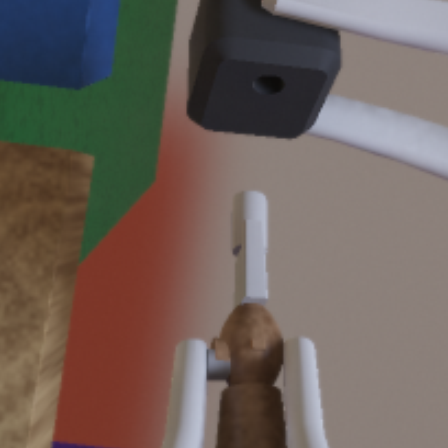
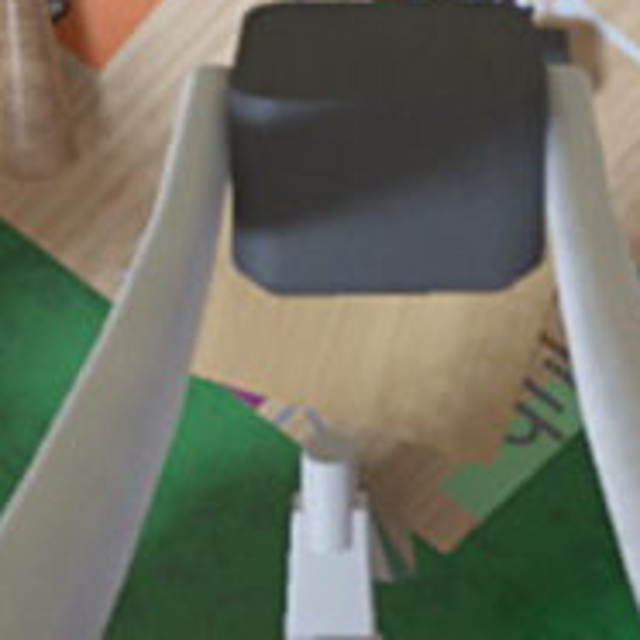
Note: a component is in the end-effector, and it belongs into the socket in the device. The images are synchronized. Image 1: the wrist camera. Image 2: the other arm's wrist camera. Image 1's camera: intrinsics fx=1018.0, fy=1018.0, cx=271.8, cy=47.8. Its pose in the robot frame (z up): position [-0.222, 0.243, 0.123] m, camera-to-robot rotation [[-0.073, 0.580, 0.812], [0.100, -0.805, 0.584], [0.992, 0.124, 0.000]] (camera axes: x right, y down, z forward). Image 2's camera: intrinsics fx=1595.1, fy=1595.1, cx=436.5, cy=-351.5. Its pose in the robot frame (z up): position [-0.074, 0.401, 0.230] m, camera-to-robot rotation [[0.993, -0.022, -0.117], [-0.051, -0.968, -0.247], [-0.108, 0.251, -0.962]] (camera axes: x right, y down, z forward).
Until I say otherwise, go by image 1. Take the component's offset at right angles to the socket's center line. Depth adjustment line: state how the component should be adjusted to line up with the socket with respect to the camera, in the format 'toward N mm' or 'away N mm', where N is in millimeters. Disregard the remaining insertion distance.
away 1.1 mm
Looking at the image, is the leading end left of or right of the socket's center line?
Left
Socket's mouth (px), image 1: (268, 84)
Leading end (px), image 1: (249, 198)
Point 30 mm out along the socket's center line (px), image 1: (273, 273)
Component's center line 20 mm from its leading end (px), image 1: (250, 342)
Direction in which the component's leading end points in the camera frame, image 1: [-0.02, -0.79, 0.61]
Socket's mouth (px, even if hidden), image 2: (332, 241)
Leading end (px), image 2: (330, 448)
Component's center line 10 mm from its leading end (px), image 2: (330, 560)
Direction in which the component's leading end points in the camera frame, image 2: [0.00, -0.99, -0.13]
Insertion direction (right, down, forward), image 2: [0.00, -0.99, -0.13]
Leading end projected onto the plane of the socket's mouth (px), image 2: (328, 221)
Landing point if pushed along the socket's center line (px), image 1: (248, 80)
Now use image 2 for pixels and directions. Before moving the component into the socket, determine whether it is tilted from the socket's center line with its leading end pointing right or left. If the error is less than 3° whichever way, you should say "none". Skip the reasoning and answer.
none
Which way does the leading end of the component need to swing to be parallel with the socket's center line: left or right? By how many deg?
0°
